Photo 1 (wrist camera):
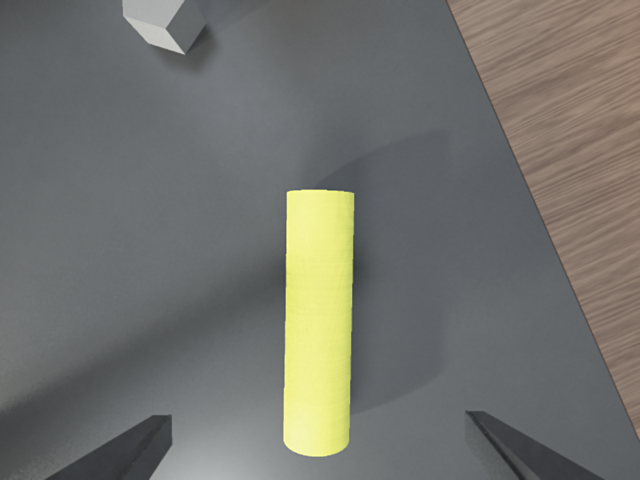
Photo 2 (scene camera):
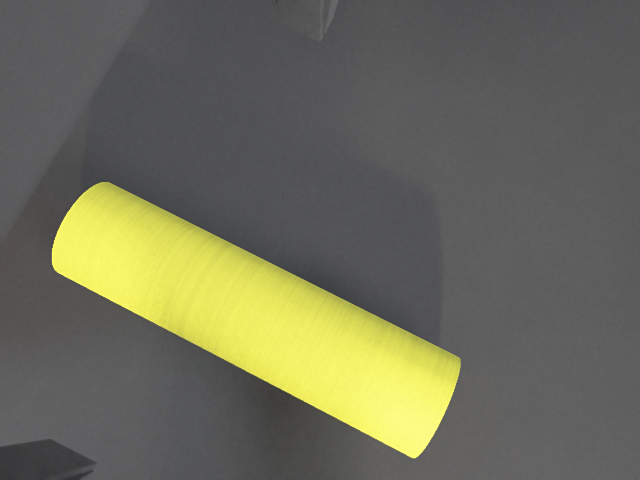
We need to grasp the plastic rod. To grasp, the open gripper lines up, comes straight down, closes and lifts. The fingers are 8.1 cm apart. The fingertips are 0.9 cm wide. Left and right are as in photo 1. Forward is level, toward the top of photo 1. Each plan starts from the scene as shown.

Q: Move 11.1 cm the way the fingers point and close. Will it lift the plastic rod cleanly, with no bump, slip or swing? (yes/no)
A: no

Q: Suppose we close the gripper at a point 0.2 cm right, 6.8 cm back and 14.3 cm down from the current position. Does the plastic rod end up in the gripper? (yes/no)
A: yes

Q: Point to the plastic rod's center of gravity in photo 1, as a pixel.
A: [318, 316]

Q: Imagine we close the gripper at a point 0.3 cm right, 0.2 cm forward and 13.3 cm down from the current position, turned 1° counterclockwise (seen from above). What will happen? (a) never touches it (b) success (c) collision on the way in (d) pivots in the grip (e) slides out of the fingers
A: b

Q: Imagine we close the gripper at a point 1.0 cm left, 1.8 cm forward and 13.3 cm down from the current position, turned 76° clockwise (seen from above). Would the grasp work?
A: No

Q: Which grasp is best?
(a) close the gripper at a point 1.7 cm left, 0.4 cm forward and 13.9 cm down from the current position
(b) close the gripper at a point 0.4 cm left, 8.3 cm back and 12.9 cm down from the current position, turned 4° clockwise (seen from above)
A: (a)

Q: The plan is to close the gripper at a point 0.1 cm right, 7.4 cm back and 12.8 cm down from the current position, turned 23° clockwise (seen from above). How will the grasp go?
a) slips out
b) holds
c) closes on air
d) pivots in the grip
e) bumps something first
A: a

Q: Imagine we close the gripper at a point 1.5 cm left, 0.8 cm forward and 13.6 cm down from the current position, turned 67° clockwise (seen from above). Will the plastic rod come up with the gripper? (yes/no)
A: no

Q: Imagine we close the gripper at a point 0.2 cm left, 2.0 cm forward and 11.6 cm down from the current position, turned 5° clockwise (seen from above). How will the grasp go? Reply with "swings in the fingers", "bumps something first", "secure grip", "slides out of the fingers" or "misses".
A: slides out of the fingers

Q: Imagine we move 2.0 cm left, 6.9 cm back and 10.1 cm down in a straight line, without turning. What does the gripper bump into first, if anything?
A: Nothing
